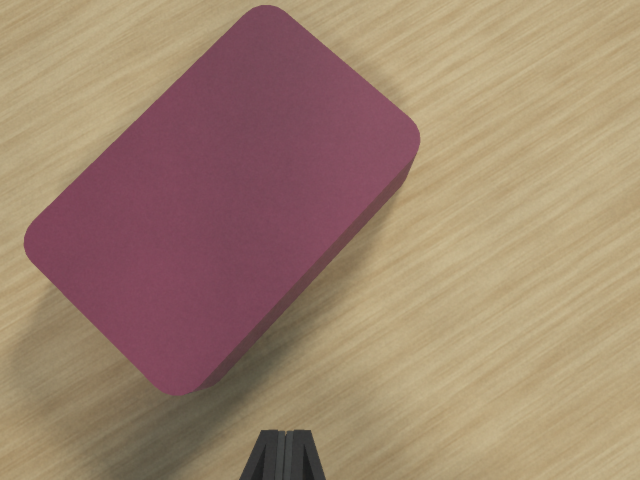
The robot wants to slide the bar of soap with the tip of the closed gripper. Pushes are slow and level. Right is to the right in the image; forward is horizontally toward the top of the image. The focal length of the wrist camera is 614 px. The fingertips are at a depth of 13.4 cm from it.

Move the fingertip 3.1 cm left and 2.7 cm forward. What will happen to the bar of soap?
It slides, and turns clockwise by about 20° (seen from above).
